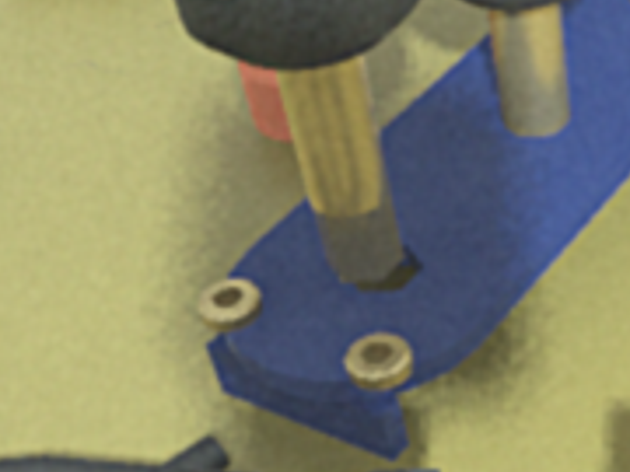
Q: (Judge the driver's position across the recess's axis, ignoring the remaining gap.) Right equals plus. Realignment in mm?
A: 1.8 mm
